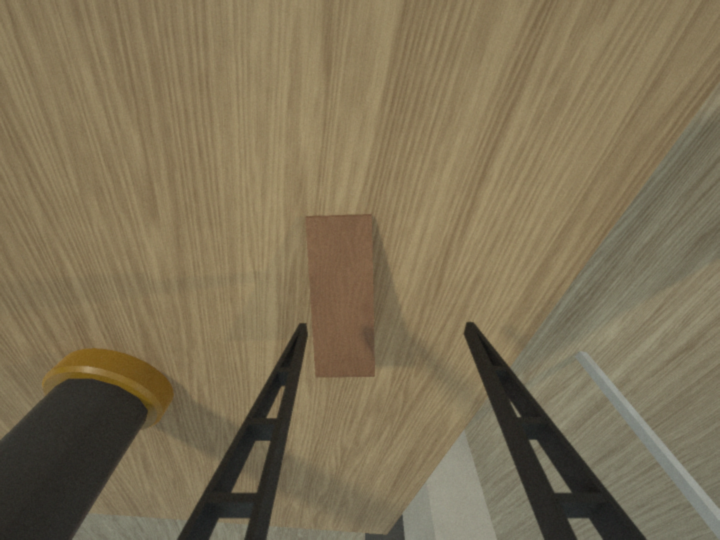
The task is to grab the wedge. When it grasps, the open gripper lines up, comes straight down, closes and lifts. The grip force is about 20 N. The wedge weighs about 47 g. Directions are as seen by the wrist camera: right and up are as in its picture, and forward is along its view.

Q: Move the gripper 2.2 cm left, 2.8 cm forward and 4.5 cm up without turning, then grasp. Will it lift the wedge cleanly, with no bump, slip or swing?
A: No
